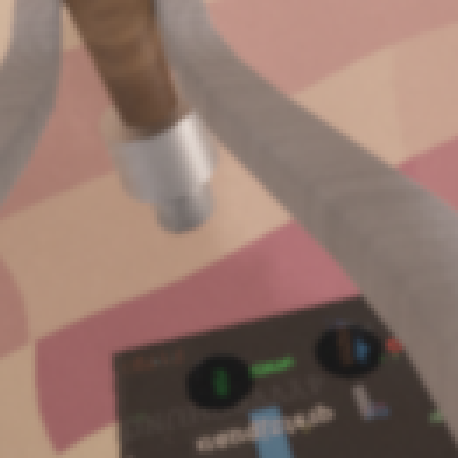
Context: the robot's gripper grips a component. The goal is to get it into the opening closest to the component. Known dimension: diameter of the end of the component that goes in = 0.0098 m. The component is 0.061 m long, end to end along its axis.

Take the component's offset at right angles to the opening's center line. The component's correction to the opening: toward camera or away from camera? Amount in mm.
Toward camera, 1.8 mm.
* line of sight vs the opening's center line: 45.5 deg
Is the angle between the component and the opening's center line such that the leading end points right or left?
right
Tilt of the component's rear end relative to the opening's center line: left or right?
left
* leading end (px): [187, 211]
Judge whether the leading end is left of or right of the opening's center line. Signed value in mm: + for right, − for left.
-0.5
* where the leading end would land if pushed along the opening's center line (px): [215, 372]
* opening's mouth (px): [219, 380]
